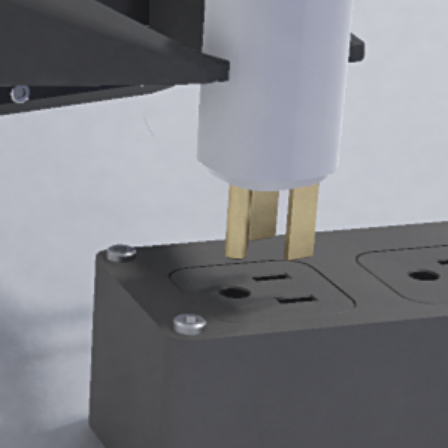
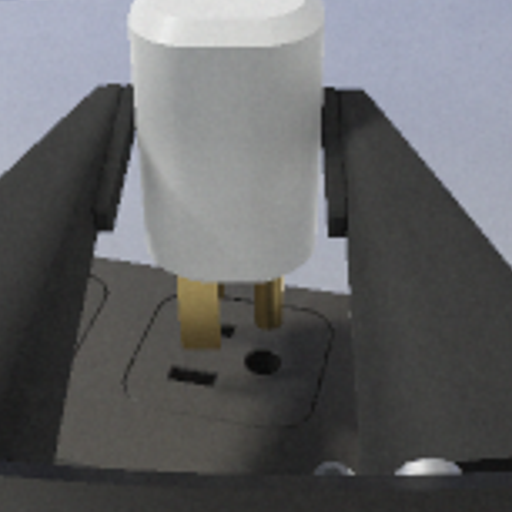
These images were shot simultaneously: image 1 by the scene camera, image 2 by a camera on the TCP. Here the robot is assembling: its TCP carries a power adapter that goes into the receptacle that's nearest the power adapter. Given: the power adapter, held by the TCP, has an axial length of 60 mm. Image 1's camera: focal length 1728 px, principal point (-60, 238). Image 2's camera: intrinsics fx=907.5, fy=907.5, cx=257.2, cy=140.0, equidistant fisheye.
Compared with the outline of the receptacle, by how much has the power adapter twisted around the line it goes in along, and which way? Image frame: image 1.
Anticlockwise, 12°.
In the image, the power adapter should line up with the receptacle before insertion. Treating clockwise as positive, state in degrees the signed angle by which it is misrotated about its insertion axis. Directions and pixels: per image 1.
-12°
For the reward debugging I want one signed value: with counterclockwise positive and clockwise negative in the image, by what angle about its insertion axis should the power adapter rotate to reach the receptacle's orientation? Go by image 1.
-12°
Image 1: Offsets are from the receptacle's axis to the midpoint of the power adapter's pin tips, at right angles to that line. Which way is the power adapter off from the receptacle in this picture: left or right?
left
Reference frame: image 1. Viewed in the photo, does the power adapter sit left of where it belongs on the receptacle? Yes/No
Yes
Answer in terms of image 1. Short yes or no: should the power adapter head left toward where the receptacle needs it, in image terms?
No
